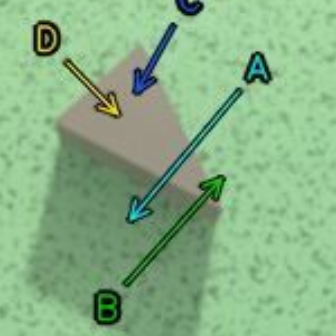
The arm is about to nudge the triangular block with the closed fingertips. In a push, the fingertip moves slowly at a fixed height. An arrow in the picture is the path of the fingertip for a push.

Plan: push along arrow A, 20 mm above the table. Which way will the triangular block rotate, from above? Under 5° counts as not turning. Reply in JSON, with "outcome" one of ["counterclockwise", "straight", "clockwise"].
{"outcome": "clockwise"}
